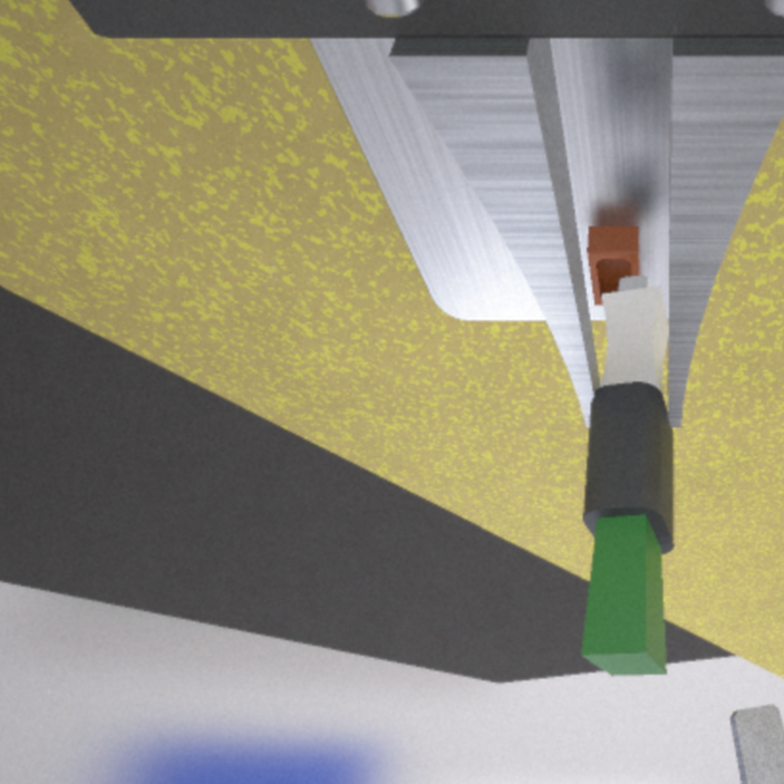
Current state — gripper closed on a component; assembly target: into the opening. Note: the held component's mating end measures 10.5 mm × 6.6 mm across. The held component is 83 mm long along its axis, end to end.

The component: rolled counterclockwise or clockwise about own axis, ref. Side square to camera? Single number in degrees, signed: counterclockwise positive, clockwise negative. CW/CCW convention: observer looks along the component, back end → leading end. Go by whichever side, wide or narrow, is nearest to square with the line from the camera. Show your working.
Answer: Across its leading end, its midline runs from (624, 296) to (651, 292)
Square to the camera, that would run from (623, 293) to (651, 295)
So it's rolled about 14° counterclockwise
Answer: 14

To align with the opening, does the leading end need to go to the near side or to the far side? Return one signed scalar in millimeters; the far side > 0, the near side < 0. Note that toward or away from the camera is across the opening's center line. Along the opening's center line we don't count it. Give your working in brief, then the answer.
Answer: Leading end at (637, 294), opening at (615, 281)
Gap along the axis ≈ 7.6 mm
Pushed straight in, it lands at (638, 270)
Its miss has a component of 11.7 px to the near side
Scale that way ≈ 3.57 px/mm
Offset = 11.7 / 3.57 = 3.3 mm
Answer: 3.3

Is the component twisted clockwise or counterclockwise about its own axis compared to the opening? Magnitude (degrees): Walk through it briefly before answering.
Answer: Across its leading end, its midline runs from (624, 296) to (651, 292)
Matched to the opening, that would run from (623, 294) to (651, 294)
So it's rolled about 10° counterclockwise
Answer: Counterclockwise, 10°

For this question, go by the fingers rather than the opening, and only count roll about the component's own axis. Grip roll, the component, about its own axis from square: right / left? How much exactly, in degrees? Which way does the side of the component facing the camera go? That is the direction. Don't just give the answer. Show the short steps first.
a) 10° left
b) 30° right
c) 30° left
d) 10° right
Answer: Across its leading end, its midline runs from (624, 296) to (651, 292)
Square in the fingers, that would run from (623, 294) to (651, 294)
So it's rolled about 10° left
Answer: a

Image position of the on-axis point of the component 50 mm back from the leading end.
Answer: (632, 487)

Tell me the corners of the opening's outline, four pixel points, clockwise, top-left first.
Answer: (595, 259), (630, 258), (633, 301), (600, 301)

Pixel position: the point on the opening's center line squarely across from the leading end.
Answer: (614, 304)
